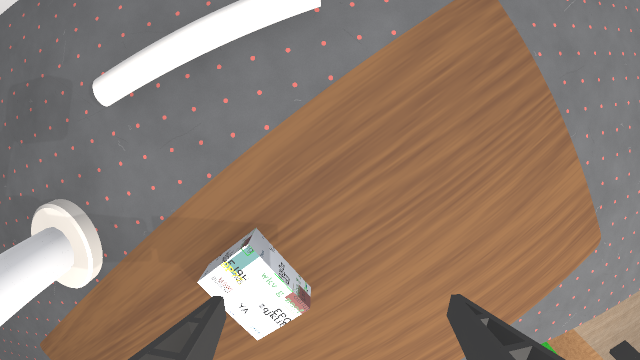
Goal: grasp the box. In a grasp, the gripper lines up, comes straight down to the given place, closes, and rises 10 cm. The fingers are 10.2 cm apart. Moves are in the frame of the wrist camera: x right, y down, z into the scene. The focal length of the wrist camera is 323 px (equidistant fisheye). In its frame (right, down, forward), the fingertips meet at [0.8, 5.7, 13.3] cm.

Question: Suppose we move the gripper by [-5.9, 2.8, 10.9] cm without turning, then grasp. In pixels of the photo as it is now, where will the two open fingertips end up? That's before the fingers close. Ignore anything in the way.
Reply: [195, 283] and [320, 289]

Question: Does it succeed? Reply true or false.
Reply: true

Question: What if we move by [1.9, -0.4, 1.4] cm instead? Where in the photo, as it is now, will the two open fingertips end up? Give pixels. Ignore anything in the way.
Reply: [270, 291] and [472, 285]

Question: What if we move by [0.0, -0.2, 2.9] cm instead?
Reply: [239, 283] and [429, 283]
